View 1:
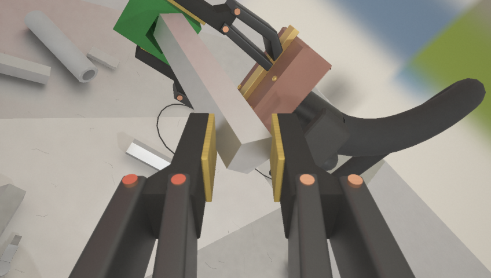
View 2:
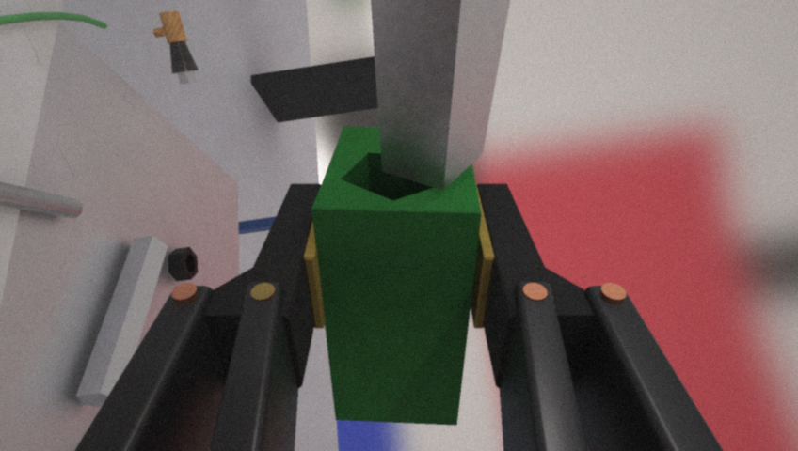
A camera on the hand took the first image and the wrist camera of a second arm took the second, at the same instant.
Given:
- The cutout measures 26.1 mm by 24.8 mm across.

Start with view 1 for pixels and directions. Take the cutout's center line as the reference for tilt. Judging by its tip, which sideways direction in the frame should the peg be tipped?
Right
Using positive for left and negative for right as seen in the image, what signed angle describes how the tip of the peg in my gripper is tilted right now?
16.0°
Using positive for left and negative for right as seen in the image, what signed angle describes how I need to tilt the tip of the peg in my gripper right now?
-16.0°
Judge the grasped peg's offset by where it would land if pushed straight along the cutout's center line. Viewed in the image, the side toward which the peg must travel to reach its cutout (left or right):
Left
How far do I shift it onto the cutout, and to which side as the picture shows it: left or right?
5 mm to the left
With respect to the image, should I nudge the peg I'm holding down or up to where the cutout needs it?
down
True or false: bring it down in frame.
True
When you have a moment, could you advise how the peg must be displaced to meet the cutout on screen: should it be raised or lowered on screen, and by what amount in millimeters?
Lowered, 6 mm
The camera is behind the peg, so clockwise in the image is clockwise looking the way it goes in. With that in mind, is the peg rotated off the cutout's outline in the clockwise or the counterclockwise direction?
It's rotated off in the counterclockwise direction.
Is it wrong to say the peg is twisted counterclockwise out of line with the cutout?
No
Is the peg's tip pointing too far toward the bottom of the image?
No
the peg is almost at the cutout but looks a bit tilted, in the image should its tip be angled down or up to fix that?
its tip should be angled down.
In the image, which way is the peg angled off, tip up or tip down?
Tip up
